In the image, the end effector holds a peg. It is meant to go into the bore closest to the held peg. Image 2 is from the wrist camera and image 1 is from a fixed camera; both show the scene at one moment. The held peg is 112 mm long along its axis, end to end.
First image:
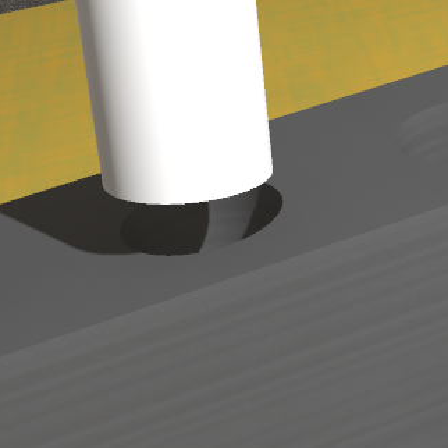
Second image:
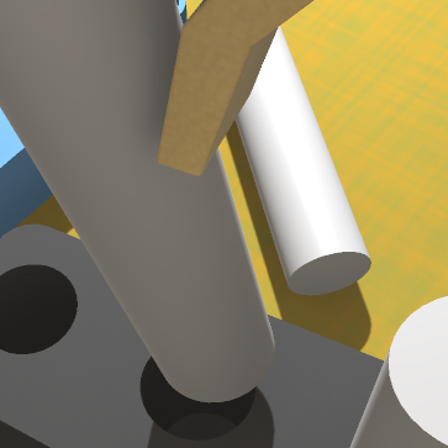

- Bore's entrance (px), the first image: x=201, y=215
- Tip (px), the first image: x=188, y=176
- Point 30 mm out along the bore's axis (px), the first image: x=153, y=34
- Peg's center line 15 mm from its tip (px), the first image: x=176, y=78
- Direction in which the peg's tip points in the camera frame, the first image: [0.04, 0.89, 0.45]
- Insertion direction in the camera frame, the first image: [0.14, 0.82, 0.55]
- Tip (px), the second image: x=214, y=348
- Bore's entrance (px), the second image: x=196, y=385
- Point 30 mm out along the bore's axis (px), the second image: x=190, y=328
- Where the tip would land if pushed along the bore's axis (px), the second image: x=215, y=366
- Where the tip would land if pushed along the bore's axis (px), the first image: x=203, y=233

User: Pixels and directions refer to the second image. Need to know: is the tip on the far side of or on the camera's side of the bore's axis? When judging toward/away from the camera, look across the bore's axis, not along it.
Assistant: Far side

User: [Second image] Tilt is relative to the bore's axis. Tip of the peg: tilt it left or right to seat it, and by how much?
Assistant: Left by 9°

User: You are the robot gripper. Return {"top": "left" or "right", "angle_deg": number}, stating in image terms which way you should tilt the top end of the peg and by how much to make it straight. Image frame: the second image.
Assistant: {"top": "right", "angle_deg": 9}

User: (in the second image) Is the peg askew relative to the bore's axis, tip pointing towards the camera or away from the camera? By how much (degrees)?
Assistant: 1° towards

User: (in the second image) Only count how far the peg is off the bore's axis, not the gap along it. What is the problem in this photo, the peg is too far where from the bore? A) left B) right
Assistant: B

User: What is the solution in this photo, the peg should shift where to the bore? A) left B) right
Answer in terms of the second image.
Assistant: A
